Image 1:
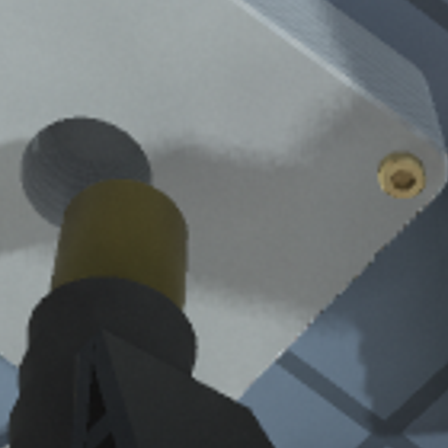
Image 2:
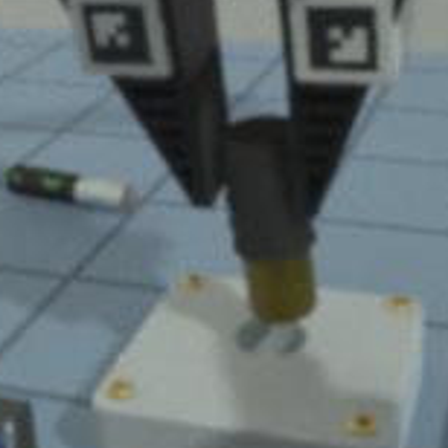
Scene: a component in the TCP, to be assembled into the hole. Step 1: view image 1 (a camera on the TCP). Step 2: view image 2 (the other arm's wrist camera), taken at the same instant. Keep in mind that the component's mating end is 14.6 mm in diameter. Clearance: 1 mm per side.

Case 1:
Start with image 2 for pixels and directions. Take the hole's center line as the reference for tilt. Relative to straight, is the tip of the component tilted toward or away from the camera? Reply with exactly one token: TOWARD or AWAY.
AWAY

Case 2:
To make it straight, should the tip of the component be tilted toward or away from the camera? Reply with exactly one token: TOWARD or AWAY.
TOWARD

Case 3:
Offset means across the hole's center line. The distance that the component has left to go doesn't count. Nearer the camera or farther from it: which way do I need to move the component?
Farther from it.

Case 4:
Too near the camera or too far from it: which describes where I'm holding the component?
Too near the camera.

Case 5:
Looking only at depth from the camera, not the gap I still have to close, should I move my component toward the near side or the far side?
Toward the far side.

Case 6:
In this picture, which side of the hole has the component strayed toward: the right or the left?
It has strayed toward the right.

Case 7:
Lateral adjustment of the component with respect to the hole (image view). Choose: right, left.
Left

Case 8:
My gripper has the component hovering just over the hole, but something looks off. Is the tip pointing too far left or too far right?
Too far right.
